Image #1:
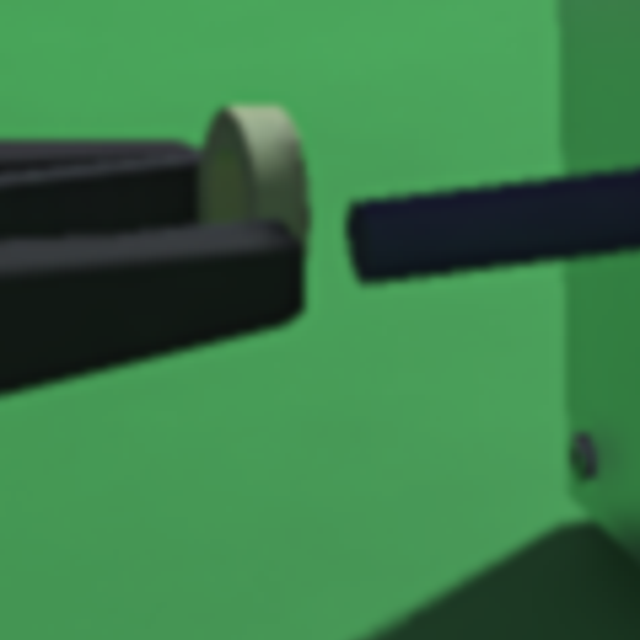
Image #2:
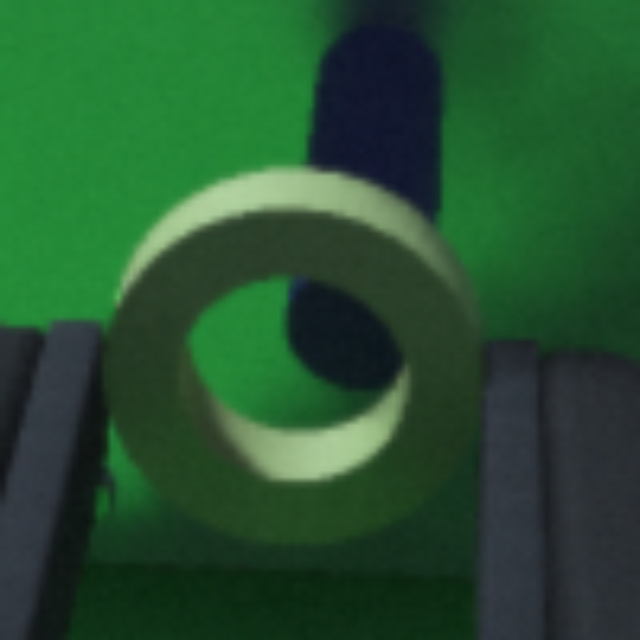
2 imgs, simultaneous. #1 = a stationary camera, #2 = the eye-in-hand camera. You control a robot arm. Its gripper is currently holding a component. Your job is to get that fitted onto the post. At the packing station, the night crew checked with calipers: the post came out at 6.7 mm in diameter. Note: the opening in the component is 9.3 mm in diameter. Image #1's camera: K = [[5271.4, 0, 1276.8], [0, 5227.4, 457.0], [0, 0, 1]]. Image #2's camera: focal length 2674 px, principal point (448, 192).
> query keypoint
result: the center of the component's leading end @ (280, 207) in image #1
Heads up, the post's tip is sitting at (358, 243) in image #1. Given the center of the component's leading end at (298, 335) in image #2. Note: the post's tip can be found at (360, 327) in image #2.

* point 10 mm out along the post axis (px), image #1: (229, 259)
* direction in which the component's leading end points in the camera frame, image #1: [0.88, -0.05, 0.47]
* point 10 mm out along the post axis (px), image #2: (349, 458)
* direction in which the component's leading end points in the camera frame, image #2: [0.01, -0.40, 0.91]
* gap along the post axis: 5.2 mm
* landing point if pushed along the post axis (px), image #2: (306, 271)
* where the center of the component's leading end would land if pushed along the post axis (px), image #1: (347, 199)
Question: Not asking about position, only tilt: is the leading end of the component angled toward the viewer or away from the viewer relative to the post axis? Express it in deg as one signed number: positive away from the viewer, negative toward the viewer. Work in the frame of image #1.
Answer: 1.7
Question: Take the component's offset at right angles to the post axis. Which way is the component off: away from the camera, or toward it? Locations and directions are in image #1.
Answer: away
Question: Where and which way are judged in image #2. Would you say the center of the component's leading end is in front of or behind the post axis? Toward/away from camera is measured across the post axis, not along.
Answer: in front
